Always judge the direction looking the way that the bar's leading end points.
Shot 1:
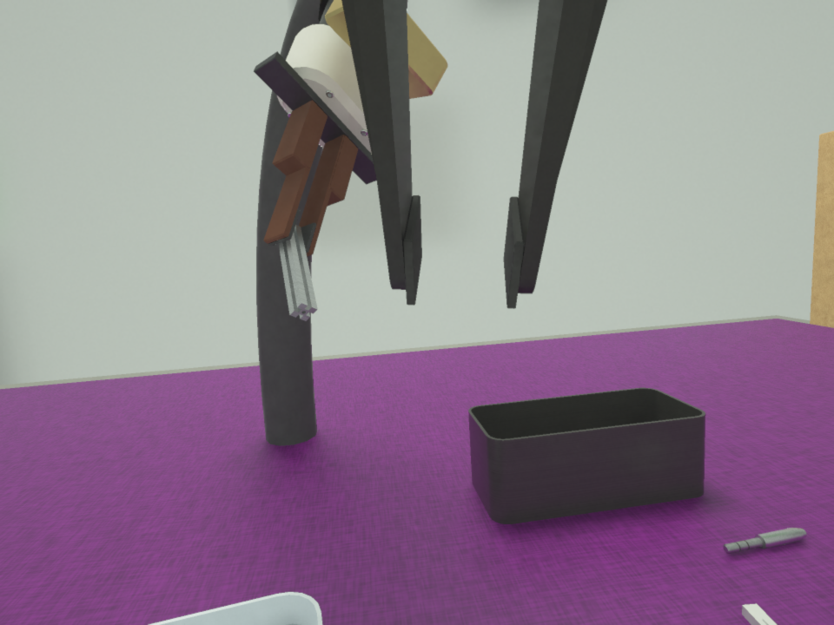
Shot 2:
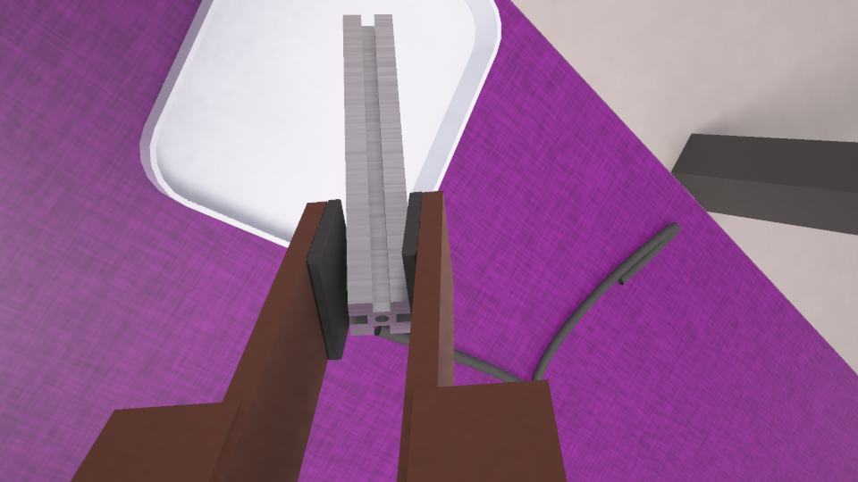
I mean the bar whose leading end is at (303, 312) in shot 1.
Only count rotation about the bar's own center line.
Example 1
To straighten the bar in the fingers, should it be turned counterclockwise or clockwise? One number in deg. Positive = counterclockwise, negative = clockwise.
9
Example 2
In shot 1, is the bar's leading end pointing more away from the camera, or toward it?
toward
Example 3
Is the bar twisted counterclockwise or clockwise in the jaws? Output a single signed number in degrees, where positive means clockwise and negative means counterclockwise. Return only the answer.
9
